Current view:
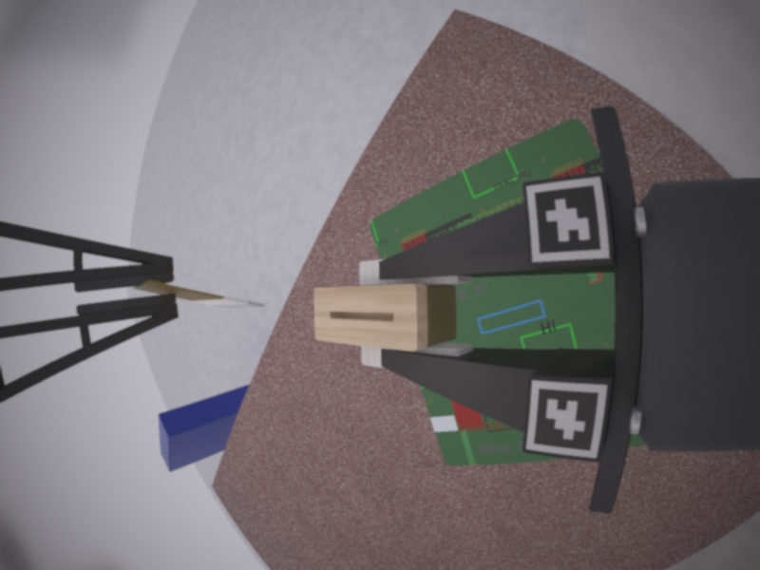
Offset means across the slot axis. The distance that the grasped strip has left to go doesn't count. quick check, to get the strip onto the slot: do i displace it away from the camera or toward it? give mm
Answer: toward the camera, 12.5 mm

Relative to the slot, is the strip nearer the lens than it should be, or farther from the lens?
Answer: Farther

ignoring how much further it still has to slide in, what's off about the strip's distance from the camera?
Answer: it's too far

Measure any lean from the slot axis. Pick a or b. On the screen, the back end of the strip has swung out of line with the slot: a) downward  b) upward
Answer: b

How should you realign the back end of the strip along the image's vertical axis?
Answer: Tilt it down

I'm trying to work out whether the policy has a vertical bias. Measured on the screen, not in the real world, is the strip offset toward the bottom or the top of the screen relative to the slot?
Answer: Top
